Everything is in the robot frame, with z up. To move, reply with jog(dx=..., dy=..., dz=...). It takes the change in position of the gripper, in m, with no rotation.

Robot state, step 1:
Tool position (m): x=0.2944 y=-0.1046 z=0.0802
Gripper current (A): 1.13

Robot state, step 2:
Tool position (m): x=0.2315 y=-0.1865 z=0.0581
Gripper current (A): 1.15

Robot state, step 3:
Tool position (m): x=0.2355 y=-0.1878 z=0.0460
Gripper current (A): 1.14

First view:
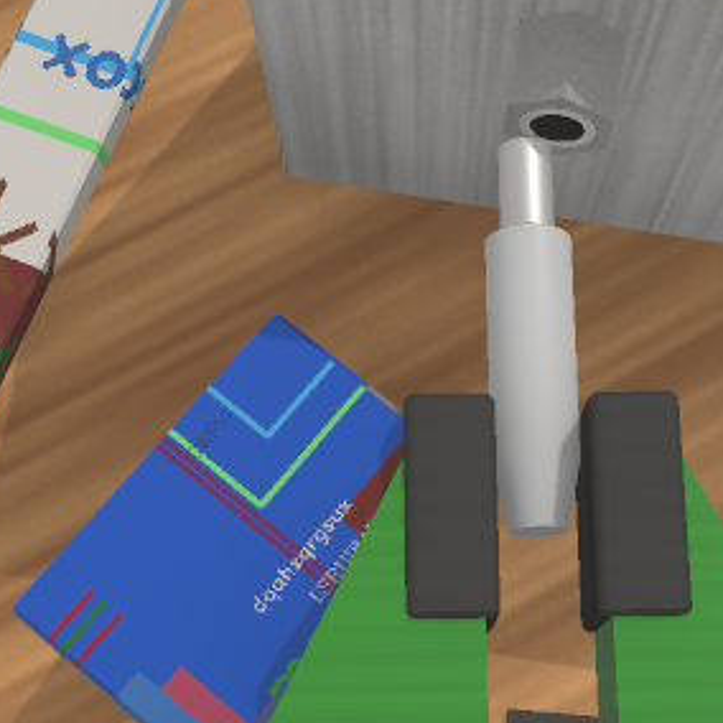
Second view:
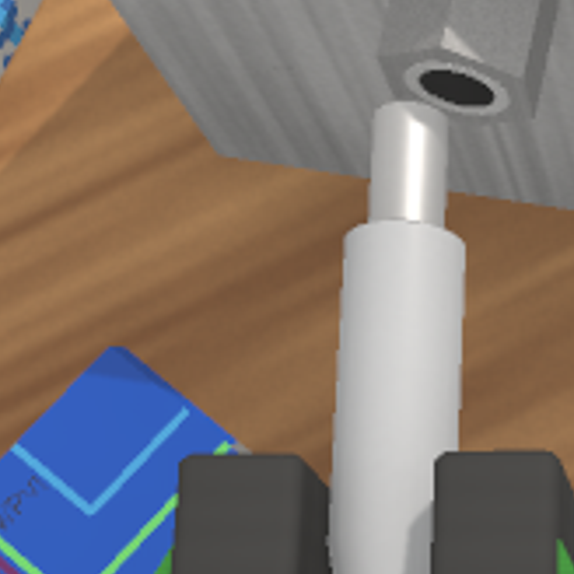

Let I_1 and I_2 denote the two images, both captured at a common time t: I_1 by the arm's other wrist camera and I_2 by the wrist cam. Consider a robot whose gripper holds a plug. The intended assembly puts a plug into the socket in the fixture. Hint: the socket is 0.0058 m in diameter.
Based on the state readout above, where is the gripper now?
x=0.2355 y=-0.1878 z=0.0460
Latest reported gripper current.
1.14 A
